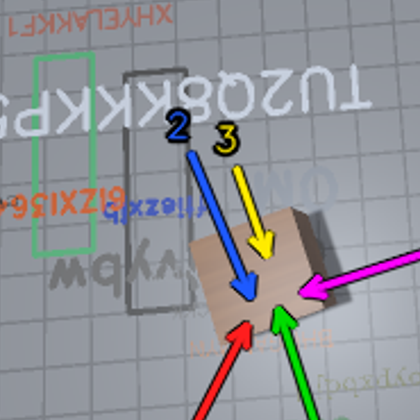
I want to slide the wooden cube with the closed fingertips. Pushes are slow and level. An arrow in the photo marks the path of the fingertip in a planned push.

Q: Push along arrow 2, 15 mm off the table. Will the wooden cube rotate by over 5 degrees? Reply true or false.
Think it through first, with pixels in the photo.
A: The push goes from [191, 154] to [250, 296].
In the photo, it goes mostly down.
The center of mass is at [267, 275].
The push's line passes left of the center of mass.
Pushing down, left of the center of mass, turns it counterclockwise.
Answer: true
